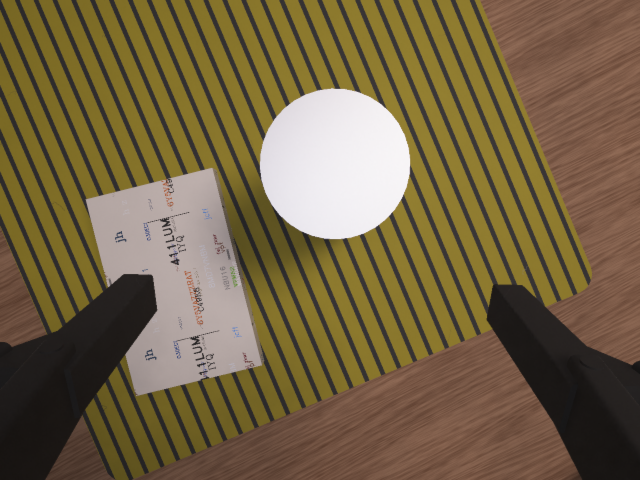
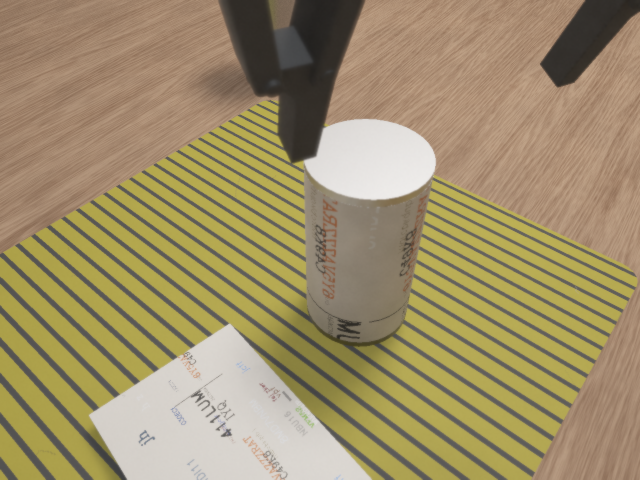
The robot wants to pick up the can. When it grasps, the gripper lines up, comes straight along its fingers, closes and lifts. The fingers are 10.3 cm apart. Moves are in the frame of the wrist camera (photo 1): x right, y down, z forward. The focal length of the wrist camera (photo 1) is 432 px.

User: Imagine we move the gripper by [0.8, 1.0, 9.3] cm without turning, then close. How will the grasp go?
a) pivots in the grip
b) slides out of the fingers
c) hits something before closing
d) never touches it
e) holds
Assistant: d

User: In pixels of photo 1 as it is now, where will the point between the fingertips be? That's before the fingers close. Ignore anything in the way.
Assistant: [336, 293]

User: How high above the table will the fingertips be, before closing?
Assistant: 8.7 cm
